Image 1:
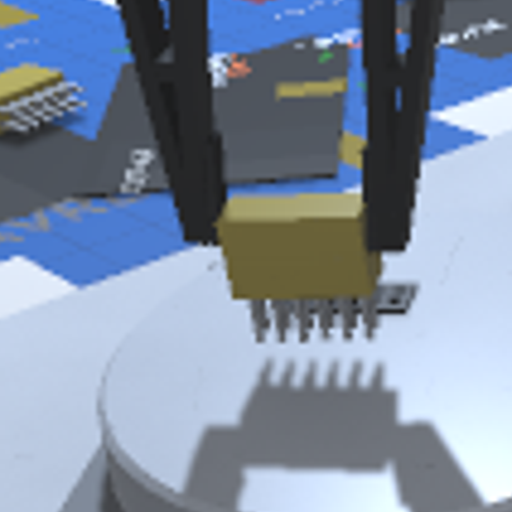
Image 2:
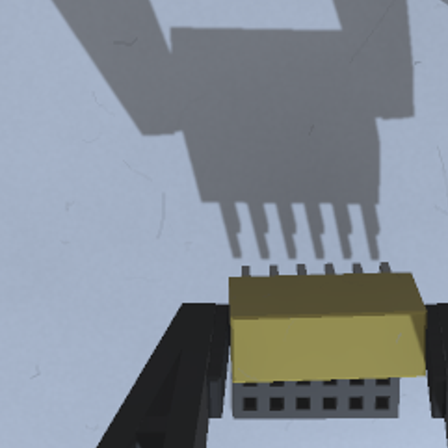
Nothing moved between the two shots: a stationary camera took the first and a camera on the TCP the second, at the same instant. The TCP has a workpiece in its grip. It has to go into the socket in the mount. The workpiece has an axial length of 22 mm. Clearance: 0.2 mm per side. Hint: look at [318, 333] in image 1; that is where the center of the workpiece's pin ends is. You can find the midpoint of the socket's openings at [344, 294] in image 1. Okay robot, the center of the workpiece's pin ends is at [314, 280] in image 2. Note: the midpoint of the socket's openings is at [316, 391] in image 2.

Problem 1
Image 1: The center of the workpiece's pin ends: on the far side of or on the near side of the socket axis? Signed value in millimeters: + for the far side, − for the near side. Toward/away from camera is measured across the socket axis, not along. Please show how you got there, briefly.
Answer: Image 1: leading end at [318, 333], socket at [344, 294]
Image 2: leading end at [314, 280], socket at [316, 391]
Let g be the gap along the axis, d the offset away from image 1's camera, and s the offset to the right in image 1
s ≈ -5.0 mm
In image 1 it looks -5.3 mm out along the axis: 0.88 g + 0.48 d = -5.3
In image 2 it looks -13.8 mm out along the axis: 0.43 g + 0.88 d + 0.2 s = -13.8
Solving: g = 2.6 mm, d = -15.8 mm
Final answer: -15.8
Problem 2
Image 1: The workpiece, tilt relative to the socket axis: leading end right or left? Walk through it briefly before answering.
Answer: Leading end at [318, 333]
20 mm back along its center line: [295, 220]
If it were straight, that would be at [299, 218]
The difference has a component of 4.4 px left
At about 6.72 px/mm, that's 4.4 / 6.72 = 0.7 mm
Its tail end leans asin(0.7 / 20) = 2° that way, so its leading end points right
Final answer: right
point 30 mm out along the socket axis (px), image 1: [318, 125]
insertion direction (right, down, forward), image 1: [0.11, 0.85, 0.52]
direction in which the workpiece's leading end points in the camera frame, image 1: [0.14, 0.84, 0.53]
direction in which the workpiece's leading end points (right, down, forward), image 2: [-0.08, -0.29, 0.95]
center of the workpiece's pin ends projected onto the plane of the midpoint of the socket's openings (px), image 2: [313, 273]
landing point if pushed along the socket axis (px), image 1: [320, 349]
